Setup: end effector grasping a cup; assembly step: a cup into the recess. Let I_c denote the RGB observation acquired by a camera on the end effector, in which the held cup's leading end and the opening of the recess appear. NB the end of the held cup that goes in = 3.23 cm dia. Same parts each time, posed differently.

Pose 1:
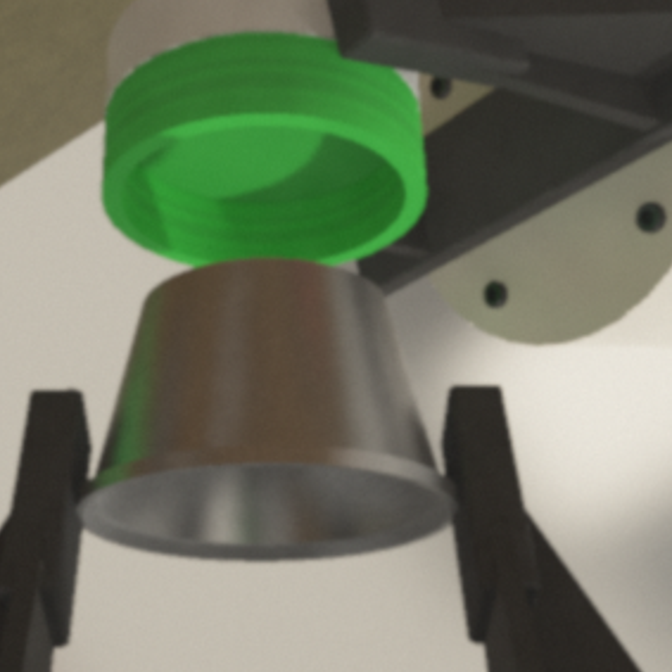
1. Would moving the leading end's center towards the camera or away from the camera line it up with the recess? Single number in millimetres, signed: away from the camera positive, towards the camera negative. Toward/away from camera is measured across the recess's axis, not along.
0.0

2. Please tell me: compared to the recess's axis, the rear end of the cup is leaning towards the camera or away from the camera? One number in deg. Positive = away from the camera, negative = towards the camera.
0.0

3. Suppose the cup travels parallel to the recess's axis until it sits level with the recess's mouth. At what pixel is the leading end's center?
(263, 203)

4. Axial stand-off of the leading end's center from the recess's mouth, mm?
16.4 mm

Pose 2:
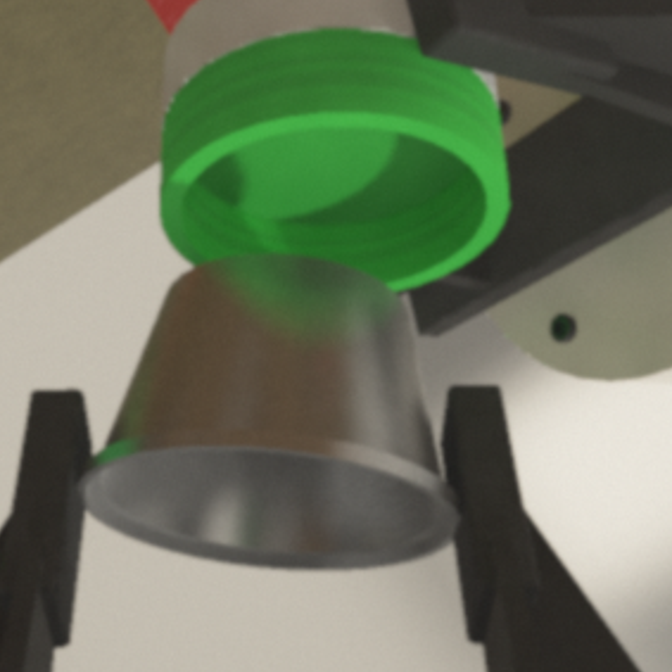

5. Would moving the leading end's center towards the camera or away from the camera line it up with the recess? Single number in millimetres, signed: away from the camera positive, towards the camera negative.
-10.3

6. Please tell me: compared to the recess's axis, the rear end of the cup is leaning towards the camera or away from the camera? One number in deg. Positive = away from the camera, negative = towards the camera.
+0.2

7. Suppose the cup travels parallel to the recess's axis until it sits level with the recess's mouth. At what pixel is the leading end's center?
(285, 259)

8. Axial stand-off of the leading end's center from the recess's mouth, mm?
8.5 mm

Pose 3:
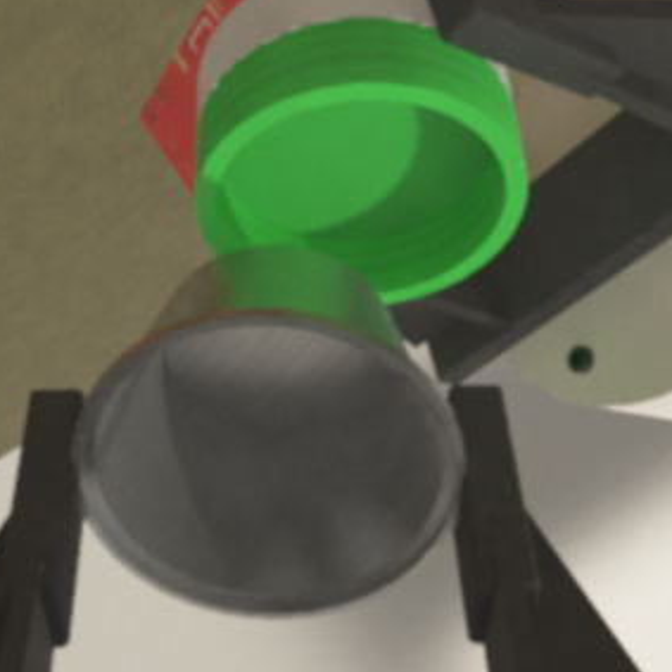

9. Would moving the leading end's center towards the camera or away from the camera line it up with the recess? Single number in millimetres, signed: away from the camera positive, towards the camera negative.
-13.0

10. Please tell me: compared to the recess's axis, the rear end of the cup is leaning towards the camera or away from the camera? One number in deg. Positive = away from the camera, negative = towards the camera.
-19.7

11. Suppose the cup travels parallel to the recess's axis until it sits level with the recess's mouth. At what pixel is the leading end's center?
(274, 271)

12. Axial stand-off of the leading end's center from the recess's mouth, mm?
13.1 mm

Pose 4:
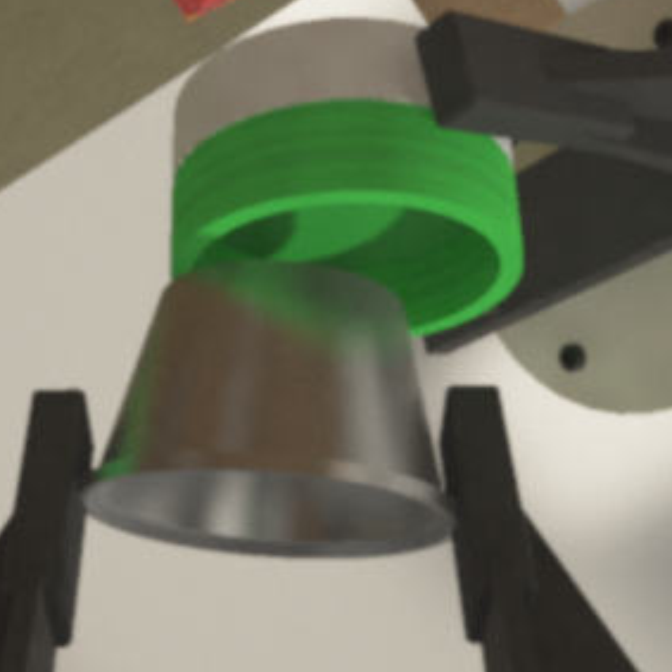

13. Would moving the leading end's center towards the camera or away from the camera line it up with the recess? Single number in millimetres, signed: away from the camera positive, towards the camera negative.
-6.4

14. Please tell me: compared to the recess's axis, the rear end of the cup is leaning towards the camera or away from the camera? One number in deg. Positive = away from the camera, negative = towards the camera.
+1.6

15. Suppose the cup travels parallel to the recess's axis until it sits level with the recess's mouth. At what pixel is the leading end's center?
(282, 300)

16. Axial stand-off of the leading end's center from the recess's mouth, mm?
1.6 mm

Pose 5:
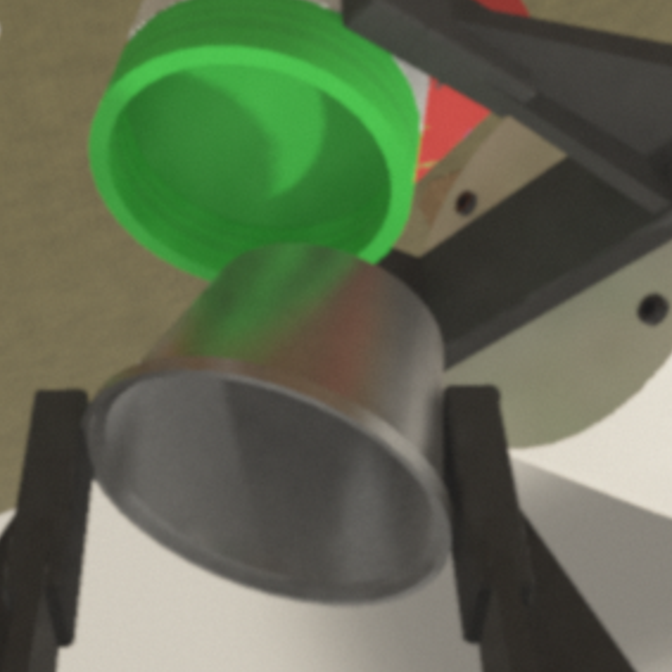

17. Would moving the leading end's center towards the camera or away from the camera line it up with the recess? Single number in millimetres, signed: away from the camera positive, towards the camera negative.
-10.4

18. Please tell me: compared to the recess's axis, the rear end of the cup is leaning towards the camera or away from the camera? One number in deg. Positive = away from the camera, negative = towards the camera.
+1.1

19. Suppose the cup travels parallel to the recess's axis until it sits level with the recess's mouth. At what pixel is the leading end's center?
(338, 256)

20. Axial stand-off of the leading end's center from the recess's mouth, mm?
13.9 mm

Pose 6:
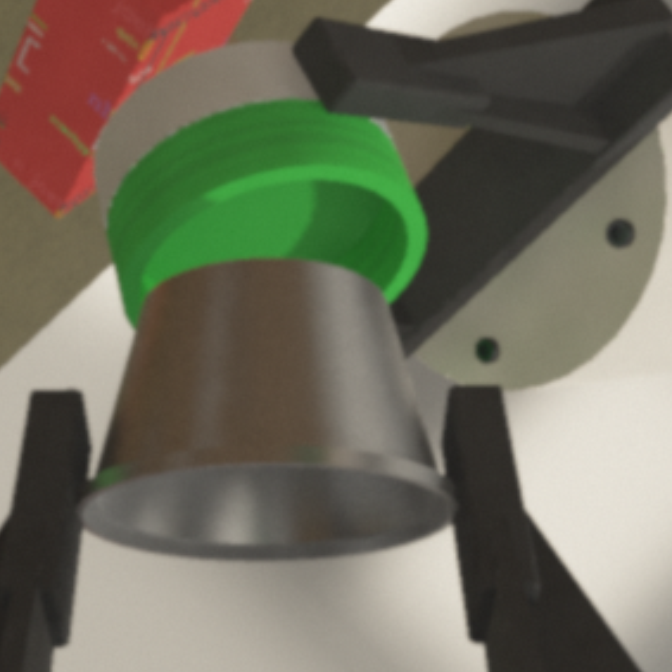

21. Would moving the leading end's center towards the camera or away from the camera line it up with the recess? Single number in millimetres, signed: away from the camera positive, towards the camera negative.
+7.3

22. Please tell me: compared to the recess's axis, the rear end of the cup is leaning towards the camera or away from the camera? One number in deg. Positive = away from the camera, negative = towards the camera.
+8.5

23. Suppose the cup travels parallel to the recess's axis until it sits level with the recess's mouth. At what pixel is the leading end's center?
(245, 250)

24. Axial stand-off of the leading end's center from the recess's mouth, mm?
10.6 mm
